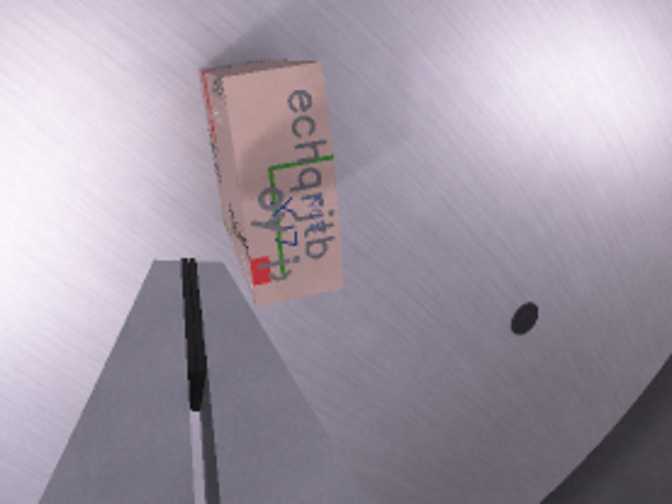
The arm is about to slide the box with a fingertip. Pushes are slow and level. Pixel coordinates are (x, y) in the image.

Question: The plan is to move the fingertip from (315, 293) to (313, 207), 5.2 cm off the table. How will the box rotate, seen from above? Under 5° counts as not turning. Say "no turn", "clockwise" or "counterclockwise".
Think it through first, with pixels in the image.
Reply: In the image, it goes mostly up.
The center of mass is at (262, 163). Projected to the push's height, it's at (268, 169).
The push's line passes right of the center of mass.
Pushing up, right of the center of mass, turns it counterclockwise.
Answer: counterclockwise
